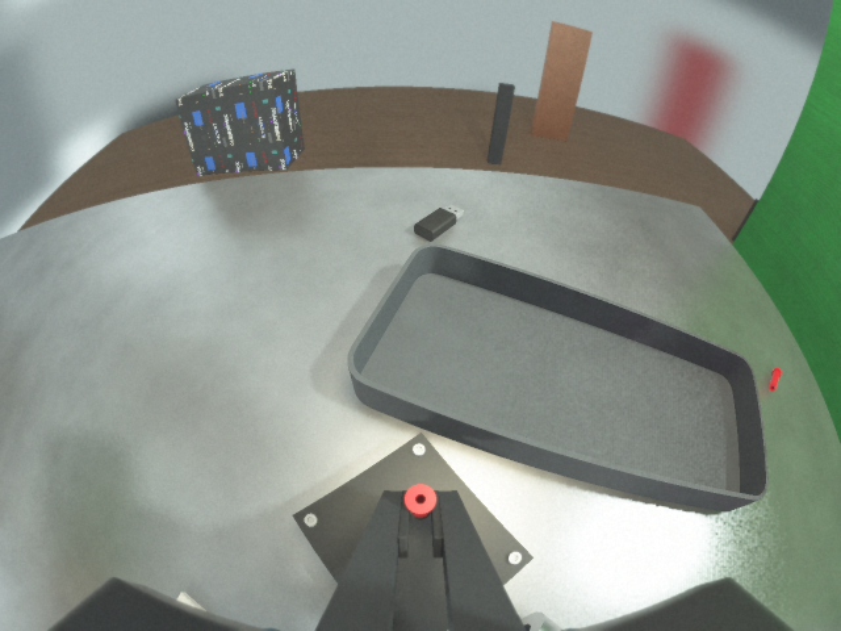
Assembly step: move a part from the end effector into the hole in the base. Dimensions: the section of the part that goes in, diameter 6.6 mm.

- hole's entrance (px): (420, 510)
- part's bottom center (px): (420, 508)
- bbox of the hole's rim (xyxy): [409, 500, 430, 520]
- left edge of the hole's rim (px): (409, 510)
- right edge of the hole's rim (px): (430, 510)
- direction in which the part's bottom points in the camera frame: [0.00, 0.63, 0.77]
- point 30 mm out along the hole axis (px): (424, 498)
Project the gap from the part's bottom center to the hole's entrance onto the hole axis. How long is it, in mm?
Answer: Can't tell exactly from nearly end-on: roughly 0 to 9 mm. A look from the side would settle it.
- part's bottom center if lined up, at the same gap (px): (420, 508)
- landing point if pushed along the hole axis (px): (419, 510)
